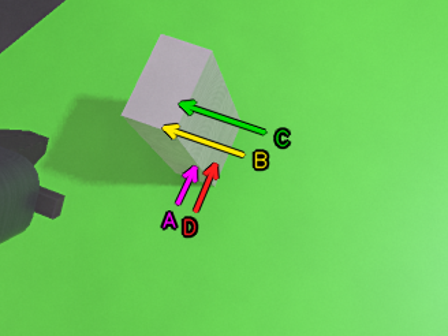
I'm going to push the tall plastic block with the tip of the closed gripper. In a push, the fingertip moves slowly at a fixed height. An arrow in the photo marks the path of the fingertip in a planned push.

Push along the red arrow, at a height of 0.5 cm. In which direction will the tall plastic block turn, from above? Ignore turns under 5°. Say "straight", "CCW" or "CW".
CCW
